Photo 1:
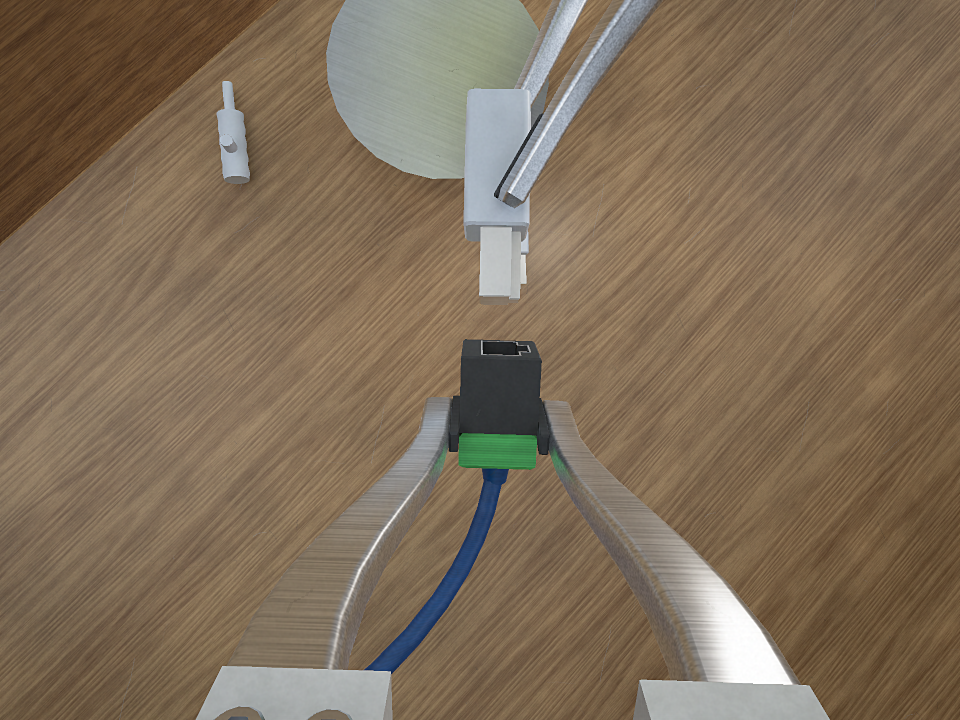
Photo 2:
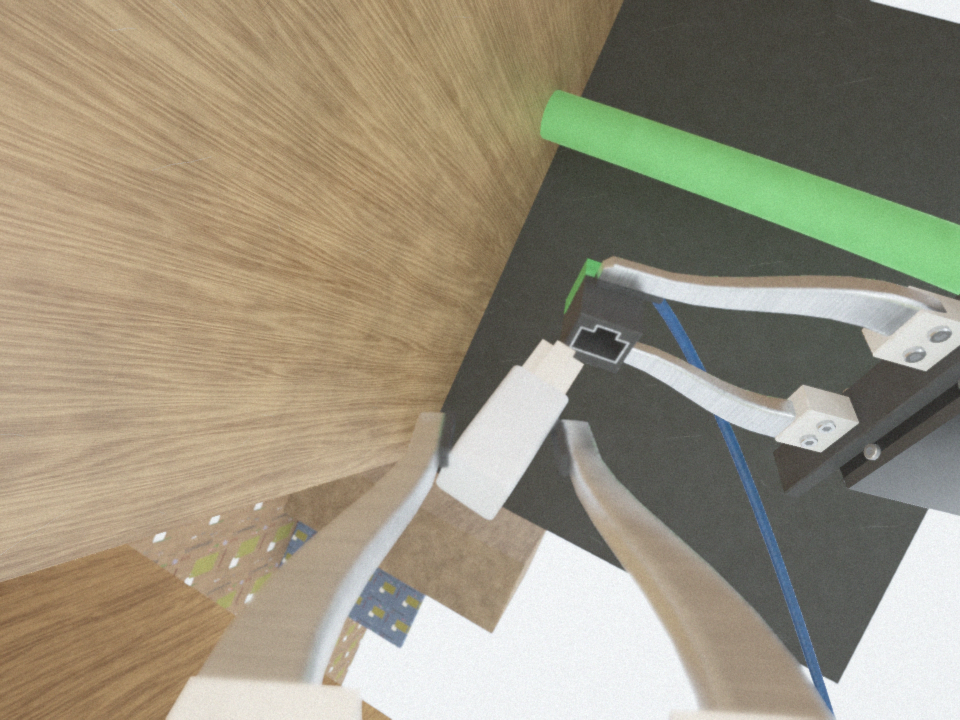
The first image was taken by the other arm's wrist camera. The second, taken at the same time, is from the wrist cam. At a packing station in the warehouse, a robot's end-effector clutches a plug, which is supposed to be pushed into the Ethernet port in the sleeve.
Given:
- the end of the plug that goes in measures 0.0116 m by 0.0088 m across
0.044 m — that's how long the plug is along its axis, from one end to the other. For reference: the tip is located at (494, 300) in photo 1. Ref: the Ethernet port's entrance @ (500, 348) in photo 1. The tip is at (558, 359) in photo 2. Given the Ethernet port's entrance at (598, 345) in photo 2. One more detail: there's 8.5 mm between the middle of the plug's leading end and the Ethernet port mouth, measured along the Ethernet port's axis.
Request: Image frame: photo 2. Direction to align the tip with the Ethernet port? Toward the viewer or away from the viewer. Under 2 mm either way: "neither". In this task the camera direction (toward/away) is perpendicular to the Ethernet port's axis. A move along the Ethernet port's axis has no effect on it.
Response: neither
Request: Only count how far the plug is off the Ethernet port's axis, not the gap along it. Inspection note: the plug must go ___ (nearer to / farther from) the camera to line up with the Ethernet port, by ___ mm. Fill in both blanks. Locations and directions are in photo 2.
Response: Farther from, 1.6 mm
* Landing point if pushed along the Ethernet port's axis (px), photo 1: (493, 338)
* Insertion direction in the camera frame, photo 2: [0.20, -0.71, 0.68]
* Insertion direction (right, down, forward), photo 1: [-0.03, 0.97, 0.25]
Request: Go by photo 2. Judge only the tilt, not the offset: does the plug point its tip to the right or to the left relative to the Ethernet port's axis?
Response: Right
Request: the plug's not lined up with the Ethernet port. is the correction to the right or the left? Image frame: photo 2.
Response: to the right
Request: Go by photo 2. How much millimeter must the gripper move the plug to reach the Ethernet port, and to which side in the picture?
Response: 9.5 mm to the right
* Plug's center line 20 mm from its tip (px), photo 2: (523, 410)
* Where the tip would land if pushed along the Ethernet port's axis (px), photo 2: (562, 336)
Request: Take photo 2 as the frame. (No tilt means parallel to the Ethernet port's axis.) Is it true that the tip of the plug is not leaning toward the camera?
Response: Yes
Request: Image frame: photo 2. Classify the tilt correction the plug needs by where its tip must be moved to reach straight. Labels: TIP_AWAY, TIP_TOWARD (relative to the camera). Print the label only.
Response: TIP_TOWARD
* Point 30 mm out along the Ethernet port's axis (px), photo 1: (506, 199)
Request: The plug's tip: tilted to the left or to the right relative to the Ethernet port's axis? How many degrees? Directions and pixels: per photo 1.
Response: Right, 1°
